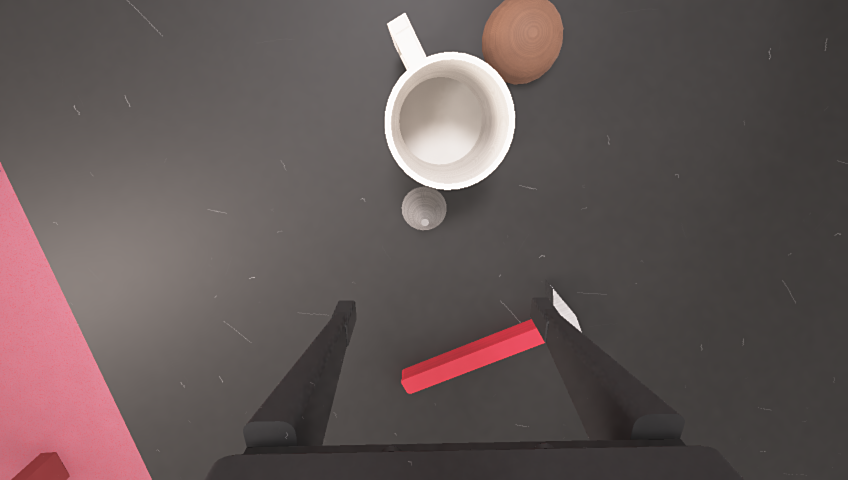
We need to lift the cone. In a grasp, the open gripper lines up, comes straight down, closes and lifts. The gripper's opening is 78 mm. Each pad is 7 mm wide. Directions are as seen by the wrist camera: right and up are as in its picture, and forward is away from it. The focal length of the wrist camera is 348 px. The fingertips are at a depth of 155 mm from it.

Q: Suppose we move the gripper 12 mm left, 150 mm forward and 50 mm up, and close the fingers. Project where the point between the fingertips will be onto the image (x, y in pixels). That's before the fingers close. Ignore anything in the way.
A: (420, 218)

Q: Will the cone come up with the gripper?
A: Yes.

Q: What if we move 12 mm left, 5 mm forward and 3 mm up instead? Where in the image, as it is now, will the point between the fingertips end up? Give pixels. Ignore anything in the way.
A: (415, 300)

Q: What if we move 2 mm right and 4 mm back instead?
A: (448, 310)
